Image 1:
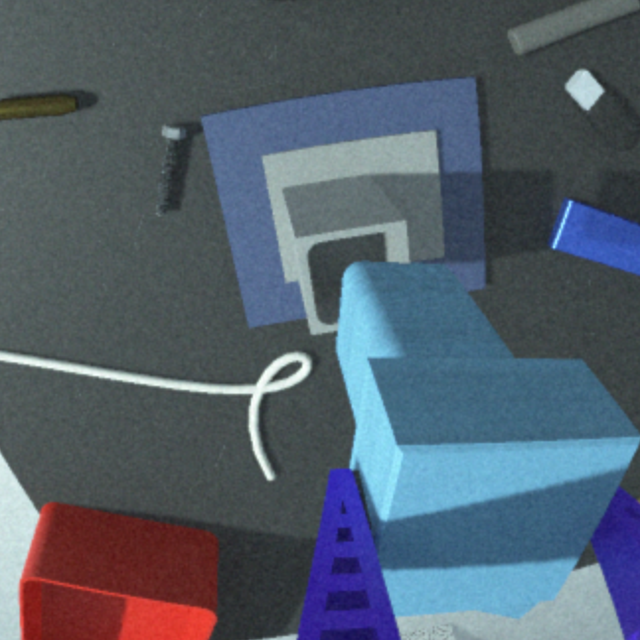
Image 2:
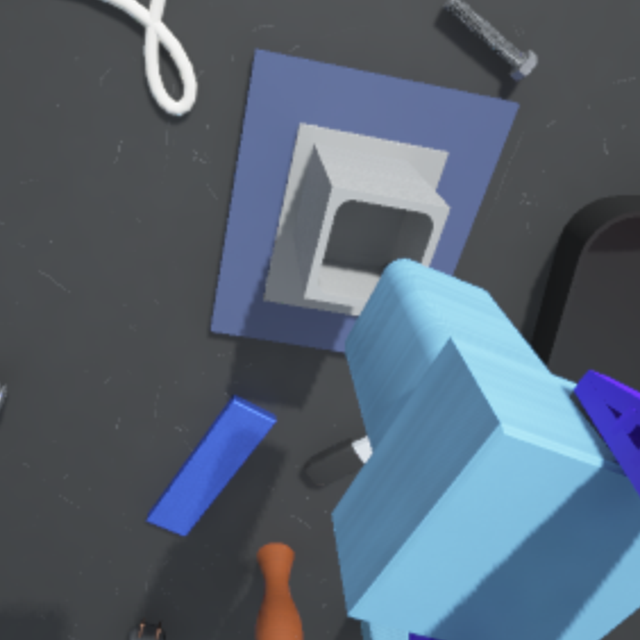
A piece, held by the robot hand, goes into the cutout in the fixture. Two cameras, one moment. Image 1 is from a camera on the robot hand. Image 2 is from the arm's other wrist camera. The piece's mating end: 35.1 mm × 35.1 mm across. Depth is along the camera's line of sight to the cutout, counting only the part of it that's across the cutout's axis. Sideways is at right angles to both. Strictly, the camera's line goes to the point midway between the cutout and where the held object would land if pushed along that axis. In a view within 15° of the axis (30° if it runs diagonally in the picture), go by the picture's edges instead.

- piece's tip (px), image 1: (394, 314)
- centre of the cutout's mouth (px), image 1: (357, 279)
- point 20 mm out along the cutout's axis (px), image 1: (367, 303)
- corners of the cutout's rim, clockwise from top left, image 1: (304, 244), (398, 229), (405, 312), (318, 327)
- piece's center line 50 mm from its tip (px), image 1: (439, 410)
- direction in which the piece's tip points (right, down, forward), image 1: [0.00, -0.56, 0.83]
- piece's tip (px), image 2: (415, 325)
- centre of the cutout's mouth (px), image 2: (374, 255)
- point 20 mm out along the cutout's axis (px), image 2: (384, 277)
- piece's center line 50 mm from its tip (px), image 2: (464, 425)
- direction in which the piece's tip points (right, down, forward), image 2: [0.00, -0.56, 0.83]
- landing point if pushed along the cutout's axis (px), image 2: (388, 270)
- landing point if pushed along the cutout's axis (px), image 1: (367, 261)

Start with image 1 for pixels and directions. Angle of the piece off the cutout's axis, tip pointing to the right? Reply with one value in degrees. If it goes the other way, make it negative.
0

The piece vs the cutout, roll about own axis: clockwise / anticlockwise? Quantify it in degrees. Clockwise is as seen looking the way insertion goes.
clockwise, 12°

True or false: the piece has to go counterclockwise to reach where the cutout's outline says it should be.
True.

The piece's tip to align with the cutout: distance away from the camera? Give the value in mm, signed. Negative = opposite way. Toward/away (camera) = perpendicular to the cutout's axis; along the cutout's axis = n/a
+5.2

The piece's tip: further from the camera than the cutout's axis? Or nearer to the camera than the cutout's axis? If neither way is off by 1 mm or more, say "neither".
nearer
